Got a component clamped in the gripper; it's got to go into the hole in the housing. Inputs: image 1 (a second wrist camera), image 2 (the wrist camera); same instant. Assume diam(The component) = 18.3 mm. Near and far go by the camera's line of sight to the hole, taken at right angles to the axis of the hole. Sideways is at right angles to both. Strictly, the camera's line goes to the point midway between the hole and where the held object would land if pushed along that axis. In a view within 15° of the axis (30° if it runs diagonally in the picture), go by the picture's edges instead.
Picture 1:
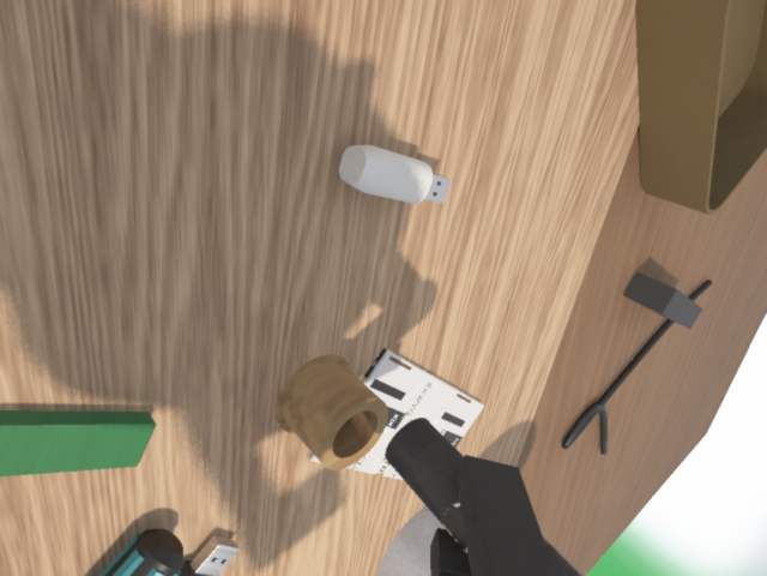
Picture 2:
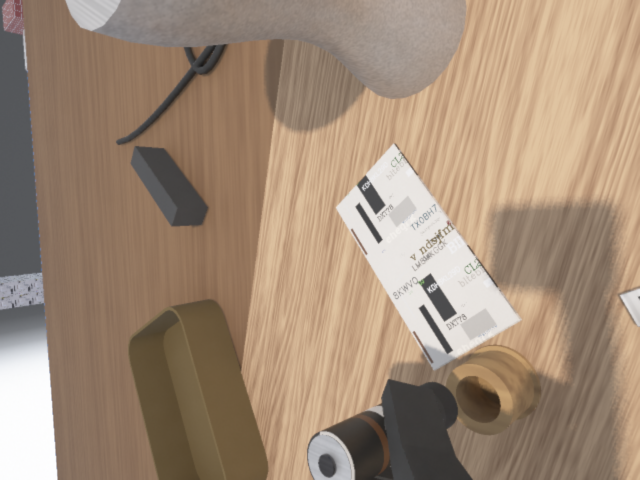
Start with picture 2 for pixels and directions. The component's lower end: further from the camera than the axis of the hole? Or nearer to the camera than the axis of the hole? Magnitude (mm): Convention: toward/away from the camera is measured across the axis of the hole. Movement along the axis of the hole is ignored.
Further, 8.5 mm
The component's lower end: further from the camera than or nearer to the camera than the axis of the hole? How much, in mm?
Further, 8.5 mm
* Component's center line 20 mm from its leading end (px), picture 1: (448, 484)
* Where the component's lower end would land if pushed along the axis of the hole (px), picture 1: (380, 415)
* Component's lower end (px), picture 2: (436, 405)
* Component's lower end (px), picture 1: (406, 438)
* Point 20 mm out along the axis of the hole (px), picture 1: (395, 474)
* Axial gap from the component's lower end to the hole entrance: 13.2 mm
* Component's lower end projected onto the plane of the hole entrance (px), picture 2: (452, 394)
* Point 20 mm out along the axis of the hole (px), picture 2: (453, 417)
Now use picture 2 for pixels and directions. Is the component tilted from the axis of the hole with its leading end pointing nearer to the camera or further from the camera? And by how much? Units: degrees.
Further, 5°
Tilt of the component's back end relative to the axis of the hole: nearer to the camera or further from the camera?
Nearer
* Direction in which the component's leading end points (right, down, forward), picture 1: [-0.61, -0.52, 0.60]
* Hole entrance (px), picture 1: (355, 434)
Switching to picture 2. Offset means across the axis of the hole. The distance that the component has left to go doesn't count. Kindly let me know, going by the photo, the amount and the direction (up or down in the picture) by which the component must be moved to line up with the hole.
Down, 6.6 mm
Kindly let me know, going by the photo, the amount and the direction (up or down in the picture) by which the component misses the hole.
Up, 6.6 mm
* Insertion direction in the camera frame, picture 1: [-0.64, -0.43, 0.64]
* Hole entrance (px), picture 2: (477, 399)
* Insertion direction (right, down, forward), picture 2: [0.70, -0.07, 0.71]
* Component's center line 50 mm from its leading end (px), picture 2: (360, 447)
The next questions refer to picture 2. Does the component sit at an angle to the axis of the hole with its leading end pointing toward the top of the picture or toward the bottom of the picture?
Down
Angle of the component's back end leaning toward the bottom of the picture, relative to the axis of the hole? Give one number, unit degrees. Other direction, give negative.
-2
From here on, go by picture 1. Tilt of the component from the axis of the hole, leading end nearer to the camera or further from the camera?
Nearer
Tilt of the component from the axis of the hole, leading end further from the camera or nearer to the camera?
Nearer
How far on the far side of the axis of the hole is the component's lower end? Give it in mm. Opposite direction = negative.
3.4
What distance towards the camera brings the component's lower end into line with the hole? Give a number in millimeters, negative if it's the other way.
3.4
